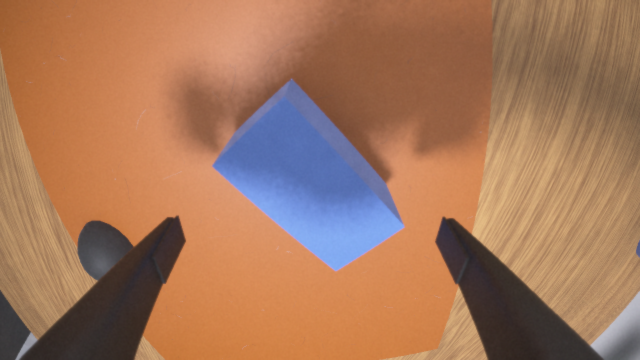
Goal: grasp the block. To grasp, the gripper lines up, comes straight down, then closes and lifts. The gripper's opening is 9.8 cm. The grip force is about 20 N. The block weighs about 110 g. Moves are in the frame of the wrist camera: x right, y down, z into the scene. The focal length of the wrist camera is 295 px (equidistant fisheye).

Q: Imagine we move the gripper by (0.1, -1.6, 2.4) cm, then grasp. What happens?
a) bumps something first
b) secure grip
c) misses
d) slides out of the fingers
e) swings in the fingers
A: b
